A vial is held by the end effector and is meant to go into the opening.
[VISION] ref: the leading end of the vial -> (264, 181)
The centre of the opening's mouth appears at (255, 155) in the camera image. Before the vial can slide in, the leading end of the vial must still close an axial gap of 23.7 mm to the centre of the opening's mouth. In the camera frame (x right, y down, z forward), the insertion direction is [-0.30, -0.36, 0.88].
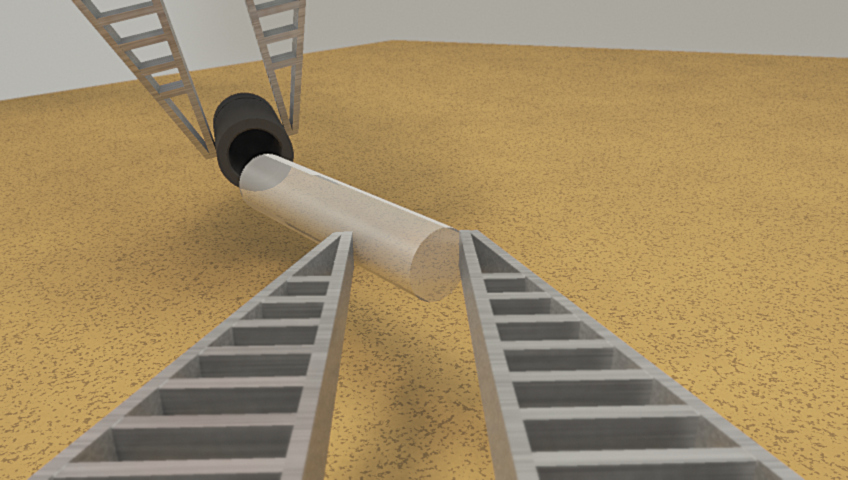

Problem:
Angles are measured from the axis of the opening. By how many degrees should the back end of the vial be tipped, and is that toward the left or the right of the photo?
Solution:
23°, toward the left.
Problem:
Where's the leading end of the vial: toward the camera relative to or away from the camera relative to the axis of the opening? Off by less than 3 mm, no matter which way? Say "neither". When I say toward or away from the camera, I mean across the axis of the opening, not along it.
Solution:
neither
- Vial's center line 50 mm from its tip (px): (396, 244)
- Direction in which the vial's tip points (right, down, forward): [-0.65, -0.29, 0.70]
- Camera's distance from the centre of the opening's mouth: 18.5 cm
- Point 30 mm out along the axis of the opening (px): (266, 189)
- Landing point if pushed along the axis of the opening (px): (255, 155)
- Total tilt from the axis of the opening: 23°
